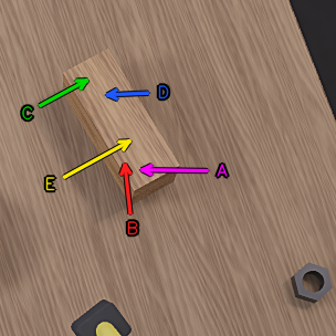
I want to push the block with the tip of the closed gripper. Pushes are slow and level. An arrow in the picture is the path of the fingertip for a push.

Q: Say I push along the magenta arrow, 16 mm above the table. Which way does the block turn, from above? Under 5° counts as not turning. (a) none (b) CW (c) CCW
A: b
